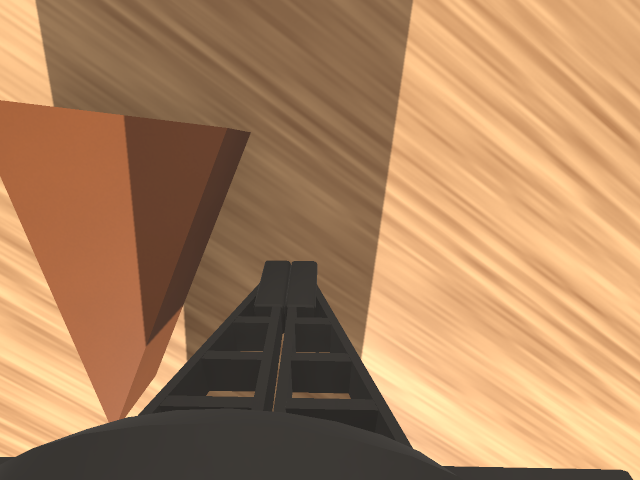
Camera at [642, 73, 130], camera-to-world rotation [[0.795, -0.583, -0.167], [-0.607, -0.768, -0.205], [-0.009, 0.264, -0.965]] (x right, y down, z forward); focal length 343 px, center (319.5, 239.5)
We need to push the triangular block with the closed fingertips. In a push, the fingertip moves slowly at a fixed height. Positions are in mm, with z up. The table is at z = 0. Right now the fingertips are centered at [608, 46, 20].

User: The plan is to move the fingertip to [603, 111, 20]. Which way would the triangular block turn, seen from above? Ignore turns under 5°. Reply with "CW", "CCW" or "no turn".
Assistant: CCW

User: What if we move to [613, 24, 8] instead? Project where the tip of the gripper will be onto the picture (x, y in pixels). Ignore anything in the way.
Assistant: [339, 295]

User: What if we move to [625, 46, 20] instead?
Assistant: [331, 245]

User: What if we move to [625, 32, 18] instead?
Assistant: [354, 273]
